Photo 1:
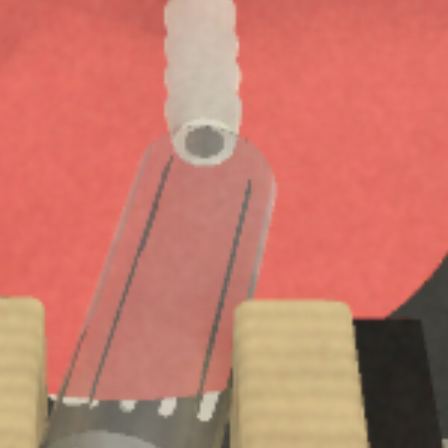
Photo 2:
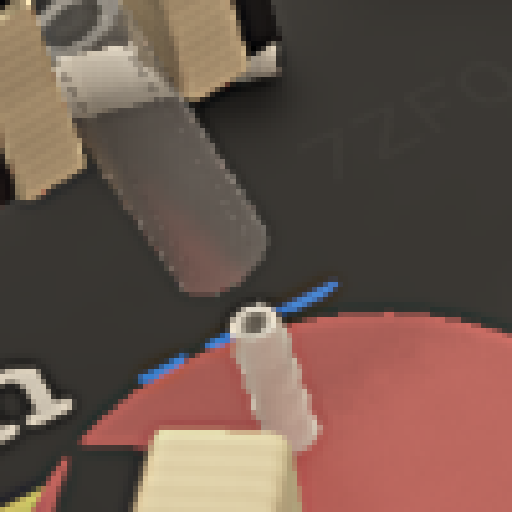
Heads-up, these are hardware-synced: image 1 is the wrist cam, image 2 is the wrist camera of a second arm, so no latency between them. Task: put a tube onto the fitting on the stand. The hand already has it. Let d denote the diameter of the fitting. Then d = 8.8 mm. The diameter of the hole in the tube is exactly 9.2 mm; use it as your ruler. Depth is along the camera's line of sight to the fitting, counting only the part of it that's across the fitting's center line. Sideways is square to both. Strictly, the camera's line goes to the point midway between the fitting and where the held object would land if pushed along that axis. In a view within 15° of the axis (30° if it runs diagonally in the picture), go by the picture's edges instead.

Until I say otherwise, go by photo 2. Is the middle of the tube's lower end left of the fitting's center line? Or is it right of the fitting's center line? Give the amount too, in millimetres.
1 mm left
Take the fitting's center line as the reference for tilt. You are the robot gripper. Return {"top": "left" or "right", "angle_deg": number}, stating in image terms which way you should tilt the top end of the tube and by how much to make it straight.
{"top": "right", "angle_deg": 13}
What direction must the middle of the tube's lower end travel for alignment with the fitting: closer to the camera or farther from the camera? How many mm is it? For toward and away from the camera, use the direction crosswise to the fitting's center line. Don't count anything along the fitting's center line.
3 mm closer
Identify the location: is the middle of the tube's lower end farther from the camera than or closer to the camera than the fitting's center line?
Farther
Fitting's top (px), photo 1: [204, 142]
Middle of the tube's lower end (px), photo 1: [206, 182]
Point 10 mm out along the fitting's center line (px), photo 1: [206, 205]
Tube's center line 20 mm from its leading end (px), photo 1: [171, 306]
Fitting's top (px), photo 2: [254, 322]
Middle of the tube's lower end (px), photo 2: [222, 257]
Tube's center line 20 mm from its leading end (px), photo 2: [156, 157]
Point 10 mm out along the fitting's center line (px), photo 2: [238, 272]
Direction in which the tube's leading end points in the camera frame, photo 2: [0.31, 0.74, 0.60]
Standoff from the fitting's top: 11 mm
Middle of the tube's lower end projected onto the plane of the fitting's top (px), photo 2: [239, 310]
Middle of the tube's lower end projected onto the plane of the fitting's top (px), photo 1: [204, 116]
